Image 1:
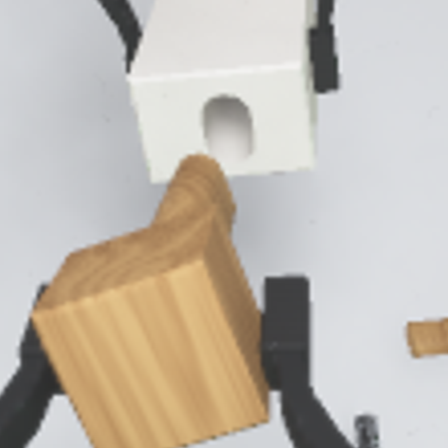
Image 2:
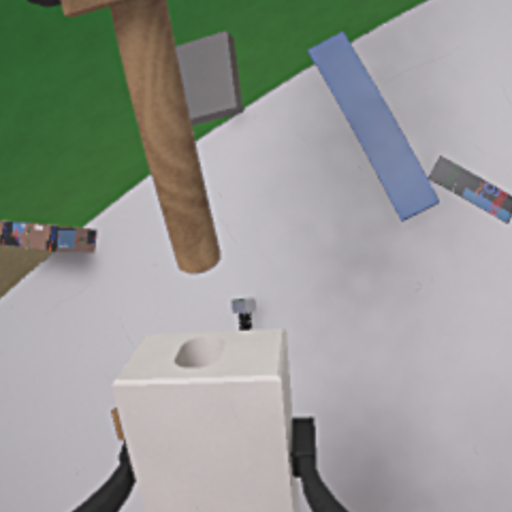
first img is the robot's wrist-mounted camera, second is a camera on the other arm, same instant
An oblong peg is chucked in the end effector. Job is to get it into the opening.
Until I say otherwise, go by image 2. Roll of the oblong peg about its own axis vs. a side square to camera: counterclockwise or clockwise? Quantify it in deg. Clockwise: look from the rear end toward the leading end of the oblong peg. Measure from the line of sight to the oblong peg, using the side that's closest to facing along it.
clockwise, 3°
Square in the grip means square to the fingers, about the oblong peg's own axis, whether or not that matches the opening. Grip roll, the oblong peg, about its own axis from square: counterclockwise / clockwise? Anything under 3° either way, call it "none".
counterclockwise
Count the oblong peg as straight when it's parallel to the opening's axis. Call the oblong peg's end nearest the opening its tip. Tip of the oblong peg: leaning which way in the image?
Right
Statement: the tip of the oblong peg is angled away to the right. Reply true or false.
true
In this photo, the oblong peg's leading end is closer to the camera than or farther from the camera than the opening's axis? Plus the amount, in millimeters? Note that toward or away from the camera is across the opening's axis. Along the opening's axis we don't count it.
closer, 0.8 mm
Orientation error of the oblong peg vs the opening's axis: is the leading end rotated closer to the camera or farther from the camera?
farther
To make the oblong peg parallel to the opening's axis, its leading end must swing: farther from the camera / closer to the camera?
closer
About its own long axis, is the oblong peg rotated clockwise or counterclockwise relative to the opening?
counterclockwise
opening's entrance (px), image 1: x=228, y=129
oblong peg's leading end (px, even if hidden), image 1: x=205, y=191
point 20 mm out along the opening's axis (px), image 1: x=221, y=170
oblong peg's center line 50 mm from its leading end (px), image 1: x=184, y=259
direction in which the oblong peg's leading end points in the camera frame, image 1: [-0.04, -0.17, 0.98]
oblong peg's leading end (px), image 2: x=199, y=255
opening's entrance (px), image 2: x=200, y=351
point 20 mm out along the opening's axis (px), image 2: x=191, y=287
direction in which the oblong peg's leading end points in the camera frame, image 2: [0.11, 0.76, 0.64]
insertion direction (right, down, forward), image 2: [0.05, 0.93, 0.37]
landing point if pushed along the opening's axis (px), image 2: x=211, y=351
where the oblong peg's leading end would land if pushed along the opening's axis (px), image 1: x=216, y=130
